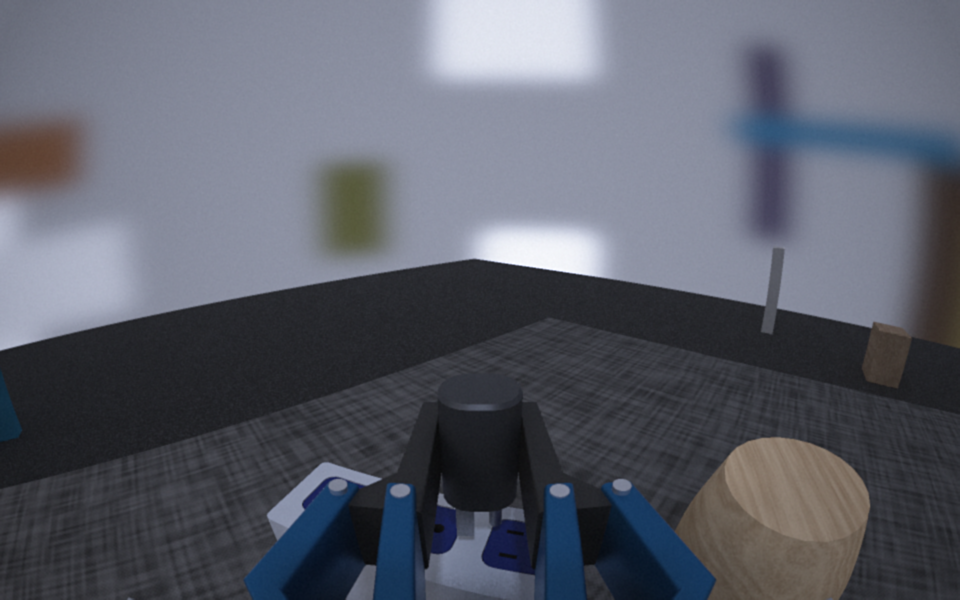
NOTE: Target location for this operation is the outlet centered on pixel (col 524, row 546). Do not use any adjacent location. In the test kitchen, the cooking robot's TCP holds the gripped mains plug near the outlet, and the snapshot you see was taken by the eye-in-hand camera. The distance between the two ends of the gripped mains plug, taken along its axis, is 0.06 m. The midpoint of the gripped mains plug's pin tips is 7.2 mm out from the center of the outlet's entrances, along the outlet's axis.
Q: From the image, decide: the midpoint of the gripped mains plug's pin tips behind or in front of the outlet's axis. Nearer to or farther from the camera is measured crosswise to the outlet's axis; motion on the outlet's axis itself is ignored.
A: Behind

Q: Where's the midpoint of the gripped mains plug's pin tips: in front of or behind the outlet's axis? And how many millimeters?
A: 5 mm behind

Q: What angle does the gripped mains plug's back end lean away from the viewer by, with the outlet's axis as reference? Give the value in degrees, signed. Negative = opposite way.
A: -1

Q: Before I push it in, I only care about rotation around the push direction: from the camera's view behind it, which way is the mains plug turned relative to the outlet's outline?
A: Counterclockwise

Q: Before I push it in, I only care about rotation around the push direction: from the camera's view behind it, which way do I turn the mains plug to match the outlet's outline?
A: Clockwise

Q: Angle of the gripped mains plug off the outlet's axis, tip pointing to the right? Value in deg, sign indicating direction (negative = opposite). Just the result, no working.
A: 0

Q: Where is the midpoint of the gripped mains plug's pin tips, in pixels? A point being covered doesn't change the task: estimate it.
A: (479, 523)

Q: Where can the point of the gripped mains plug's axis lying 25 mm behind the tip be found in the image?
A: (479, 475)

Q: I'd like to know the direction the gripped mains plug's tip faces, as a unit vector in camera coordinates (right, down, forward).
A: [0.00, 0.96, 0.27]

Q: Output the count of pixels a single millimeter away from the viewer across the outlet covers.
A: 1.9

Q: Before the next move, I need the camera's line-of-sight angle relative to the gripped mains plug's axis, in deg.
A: 42

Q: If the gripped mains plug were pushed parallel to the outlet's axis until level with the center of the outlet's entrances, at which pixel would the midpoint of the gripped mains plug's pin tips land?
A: (479, 535)

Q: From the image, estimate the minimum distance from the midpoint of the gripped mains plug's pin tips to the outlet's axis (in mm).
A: 18
